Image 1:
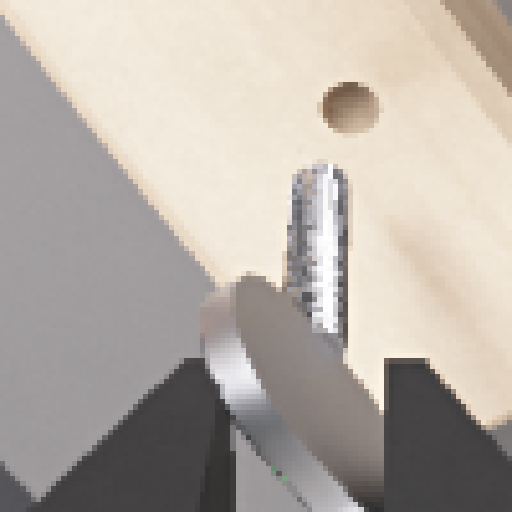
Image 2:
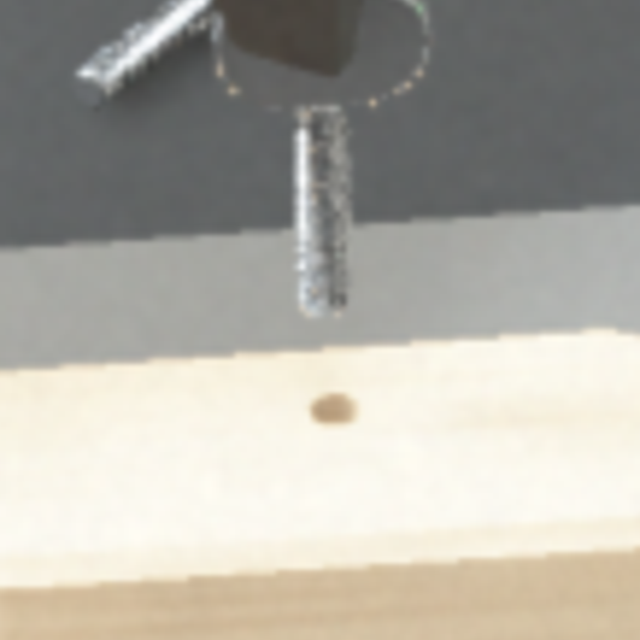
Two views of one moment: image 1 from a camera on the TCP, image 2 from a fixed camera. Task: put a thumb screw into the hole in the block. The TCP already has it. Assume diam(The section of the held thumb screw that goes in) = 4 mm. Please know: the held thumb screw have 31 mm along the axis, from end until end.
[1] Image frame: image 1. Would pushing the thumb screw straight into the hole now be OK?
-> No. Shift the thumb screw 1 mm right. Then guide it straight in.
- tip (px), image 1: [321, 187]
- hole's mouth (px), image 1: [350, 108]
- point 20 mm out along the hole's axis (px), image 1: [334, 255]
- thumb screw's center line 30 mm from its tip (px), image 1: [304, 464]
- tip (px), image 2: [323, 302]
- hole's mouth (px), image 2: [335, 409]
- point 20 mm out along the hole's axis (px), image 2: [331, 211]
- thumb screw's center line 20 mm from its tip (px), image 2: [322, 94]
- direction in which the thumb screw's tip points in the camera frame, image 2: [0.08, 0.81, 0.58]
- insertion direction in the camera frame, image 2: [0.10, 0.79, 0.61]
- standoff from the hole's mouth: 12 mm
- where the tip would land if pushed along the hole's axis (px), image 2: [325, 418]
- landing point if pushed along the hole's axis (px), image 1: [332, 106]
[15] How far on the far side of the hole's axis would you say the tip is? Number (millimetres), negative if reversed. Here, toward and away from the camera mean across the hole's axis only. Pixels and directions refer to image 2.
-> -1
